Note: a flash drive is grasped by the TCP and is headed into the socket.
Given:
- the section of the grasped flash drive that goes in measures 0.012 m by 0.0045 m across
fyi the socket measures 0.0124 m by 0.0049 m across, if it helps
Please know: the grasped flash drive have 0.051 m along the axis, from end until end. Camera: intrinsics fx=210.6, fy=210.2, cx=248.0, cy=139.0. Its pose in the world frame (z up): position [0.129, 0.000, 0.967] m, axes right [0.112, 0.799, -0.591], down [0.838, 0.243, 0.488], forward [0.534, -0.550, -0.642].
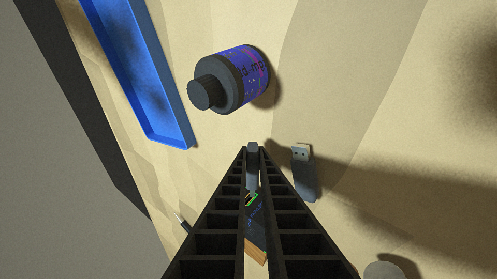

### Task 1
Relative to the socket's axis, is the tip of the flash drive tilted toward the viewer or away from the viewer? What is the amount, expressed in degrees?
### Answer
1.7 degrees toward

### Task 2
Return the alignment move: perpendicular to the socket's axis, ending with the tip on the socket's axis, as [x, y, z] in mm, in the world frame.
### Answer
[-0.8, -3.7, 0.0]

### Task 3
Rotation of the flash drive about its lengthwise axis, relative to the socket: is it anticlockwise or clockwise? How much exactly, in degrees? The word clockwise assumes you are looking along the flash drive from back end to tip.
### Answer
36.2 degrees anticlockwise

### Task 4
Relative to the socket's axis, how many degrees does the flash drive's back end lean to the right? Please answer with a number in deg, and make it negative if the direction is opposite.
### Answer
-3.3

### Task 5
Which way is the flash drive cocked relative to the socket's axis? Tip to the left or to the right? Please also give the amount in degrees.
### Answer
3.3 degrees right

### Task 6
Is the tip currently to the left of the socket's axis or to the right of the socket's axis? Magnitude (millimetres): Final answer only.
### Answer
3.3 mm right

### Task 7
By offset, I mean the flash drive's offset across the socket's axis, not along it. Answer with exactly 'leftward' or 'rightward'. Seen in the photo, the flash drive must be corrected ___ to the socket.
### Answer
leftward

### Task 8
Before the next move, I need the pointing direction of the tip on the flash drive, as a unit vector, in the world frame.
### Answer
[0.99, -0.14, 0.00]

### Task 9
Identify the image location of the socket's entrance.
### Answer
(247, 199)

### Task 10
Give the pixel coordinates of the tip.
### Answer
(252, 191)

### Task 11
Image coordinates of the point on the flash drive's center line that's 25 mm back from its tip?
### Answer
(252, 171)

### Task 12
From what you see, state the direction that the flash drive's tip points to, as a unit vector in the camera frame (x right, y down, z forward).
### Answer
[0.00, 0.79, 0.61]

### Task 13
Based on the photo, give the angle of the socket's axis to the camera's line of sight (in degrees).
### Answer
34.7

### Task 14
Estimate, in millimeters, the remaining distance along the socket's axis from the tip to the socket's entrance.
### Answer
15.4 mm

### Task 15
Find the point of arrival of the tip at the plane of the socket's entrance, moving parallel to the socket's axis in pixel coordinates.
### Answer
(251, 201)

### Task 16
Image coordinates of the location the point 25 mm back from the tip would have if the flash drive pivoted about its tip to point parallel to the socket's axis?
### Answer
(254, 172)

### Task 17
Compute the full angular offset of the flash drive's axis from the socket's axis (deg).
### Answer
3.8
